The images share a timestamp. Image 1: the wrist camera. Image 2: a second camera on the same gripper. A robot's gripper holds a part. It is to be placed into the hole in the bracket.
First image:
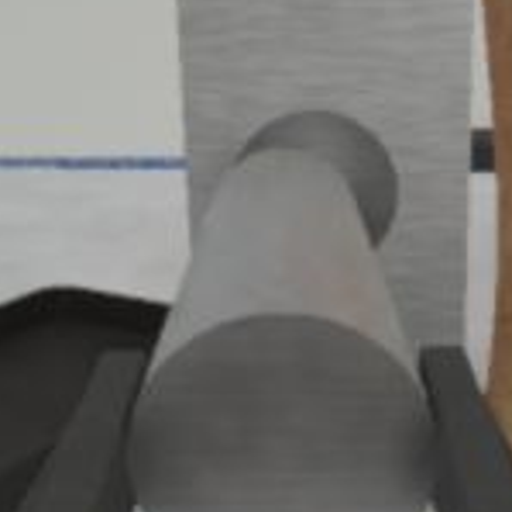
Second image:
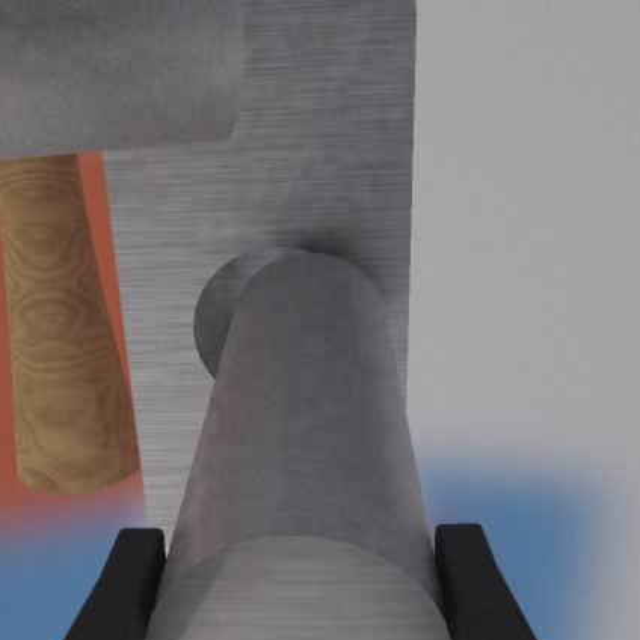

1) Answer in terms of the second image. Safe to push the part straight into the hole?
No. Move the part 6.4 mm left and 4.5 mm away from the camera. Then slide it straight in.
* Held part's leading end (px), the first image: x=282, y=222
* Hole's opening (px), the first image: x=313, y=195
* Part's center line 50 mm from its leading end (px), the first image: x=282, y=301
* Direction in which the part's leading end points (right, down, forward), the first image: [0.04, -0.25, 0.97]
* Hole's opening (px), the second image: x=278, y=330
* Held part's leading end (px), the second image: x=309, y=327
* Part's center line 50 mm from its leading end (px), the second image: x=305, y=442
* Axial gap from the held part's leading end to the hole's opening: 8.4 mm
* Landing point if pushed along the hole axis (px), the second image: x=310, y=313
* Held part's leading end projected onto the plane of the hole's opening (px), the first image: x=282, y=213
